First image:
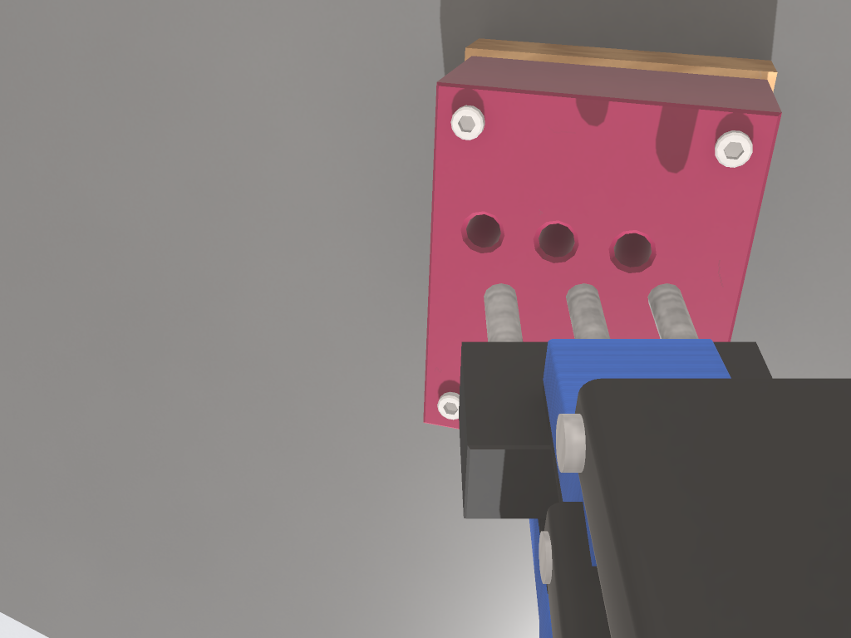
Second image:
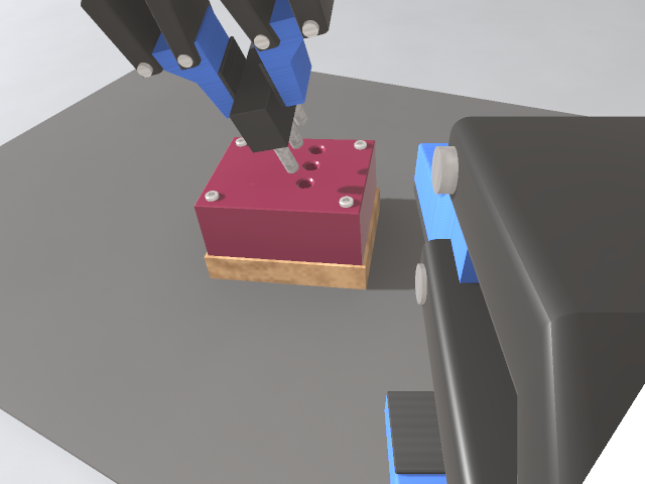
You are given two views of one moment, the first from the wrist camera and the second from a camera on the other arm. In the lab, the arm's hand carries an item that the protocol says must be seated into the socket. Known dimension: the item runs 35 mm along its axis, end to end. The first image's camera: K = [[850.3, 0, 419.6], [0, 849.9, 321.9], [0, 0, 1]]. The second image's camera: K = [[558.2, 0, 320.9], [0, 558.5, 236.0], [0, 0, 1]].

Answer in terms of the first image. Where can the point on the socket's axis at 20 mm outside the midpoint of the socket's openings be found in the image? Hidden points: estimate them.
[537, 292]
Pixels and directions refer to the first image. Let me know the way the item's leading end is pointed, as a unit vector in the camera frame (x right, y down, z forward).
[0.00, -0.64, 0.77]
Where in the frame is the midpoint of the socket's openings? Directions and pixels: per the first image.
[555, 242]
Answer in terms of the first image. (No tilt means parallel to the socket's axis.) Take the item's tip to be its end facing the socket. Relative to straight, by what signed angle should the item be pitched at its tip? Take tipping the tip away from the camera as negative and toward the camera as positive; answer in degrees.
-11°
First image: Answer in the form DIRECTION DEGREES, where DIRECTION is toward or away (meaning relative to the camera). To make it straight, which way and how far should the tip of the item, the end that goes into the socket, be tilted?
away 11
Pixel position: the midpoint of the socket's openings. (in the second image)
[311, 165]
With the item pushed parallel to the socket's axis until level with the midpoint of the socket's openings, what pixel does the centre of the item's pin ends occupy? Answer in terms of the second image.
[301, 173]
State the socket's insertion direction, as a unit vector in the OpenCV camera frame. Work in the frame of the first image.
[0.27, -0.43, 0.86]
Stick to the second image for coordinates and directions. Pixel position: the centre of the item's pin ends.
[297, 144]
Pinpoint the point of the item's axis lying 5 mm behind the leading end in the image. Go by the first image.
[587, 318]
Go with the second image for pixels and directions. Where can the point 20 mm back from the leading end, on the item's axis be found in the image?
[276, 105]
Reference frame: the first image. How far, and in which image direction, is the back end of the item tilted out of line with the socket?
18° to the right
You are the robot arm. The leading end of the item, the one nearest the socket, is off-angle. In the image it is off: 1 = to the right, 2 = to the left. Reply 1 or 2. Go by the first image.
2
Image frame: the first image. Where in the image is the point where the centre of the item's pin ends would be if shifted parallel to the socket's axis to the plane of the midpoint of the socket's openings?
[591, 262]
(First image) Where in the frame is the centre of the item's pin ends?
[582, 296]
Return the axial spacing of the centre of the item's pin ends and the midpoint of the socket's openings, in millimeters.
13
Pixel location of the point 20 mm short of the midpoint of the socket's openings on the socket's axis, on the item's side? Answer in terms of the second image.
[306, 120]
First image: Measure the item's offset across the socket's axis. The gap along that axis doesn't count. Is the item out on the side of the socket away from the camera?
Yes
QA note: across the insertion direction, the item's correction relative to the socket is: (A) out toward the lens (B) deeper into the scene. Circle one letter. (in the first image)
A
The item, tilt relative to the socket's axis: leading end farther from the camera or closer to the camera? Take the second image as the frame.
Farther
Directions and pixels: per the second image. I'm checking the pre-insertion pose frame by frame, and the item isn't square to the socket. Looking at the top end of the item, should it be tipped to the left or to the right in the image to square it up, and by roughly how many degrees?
To the right, about 17°
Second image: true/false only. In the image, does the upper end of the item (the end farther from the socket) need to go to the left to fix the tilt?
false
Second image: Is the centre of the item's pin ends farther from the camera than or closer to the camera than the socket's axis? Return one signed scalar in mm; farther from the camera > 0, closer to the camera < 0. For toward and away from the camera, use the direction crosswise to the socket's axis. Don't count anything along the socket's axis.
-5
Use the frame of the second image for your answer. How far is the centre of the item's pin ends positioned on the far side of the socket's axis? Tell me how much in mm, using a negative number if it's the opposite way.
-5
